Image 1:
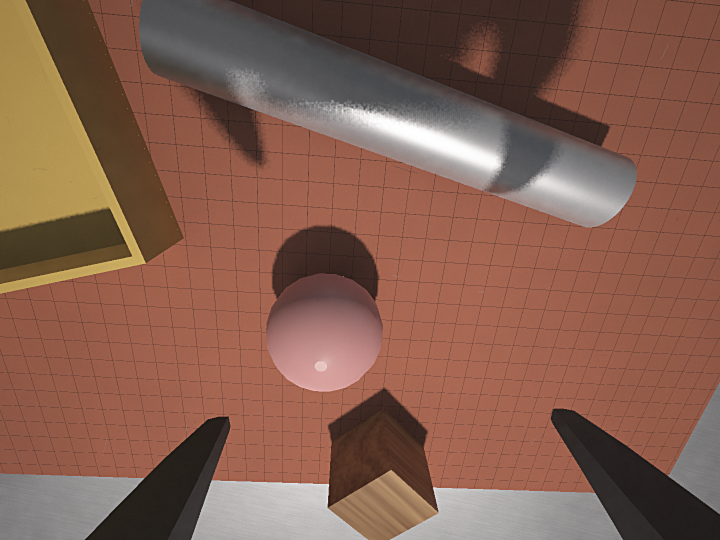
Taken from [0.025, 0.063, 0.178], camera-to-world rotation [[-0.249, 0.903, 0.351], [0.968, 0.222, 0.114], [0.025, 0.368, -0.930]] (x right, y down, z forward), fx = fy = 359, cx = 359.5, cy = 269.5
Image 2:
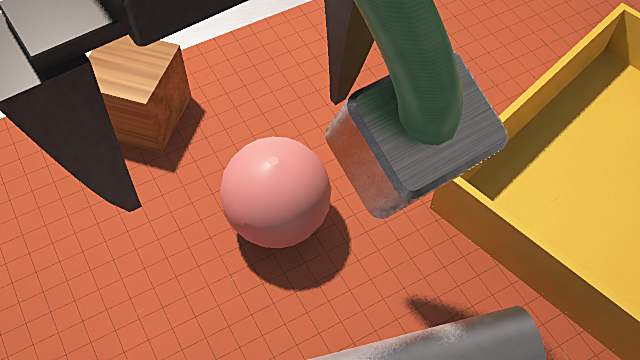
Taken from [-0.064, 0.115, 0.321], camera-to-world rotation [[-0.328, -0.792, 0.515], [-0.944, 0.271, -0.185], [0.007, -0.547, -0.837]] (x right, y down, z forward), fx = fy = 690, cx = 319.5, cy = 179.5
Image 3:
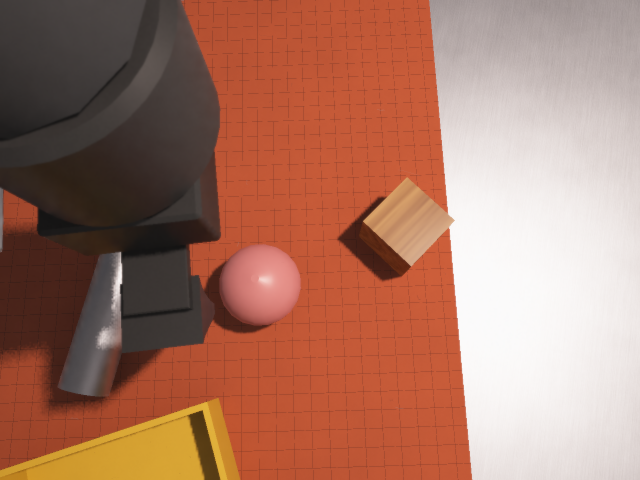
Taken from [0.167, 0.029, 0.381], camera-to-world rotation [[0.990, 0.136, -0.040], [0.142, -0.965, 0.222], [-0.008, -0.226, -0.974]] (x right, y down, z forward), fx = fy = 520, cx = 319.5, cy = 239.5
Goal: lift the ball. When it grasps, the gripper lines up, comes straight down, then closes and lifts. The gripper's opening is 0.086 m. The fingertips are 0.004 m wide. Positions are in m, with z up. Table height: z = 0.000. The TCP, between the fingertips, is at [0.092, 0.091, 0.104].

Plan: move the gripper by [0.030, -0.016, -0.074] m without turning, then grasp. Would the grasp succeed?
Yes

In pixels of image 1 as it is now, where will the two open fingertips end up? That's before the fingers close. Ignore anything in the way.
[237, 345] and [415, 342]

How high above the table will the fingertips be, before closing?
0.030 m

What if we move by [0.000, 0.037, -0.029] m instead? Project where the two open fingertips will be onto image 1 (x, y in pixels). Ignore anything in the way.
[361, 377] and [602, 372]

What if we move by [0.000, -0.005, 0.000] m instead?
[210, 418] and [534, 410]

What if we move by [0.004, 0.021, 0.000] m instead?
[303, 445] and [612, 437]

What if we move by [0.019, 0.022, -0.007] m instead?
[301, 462] and [575, 455]
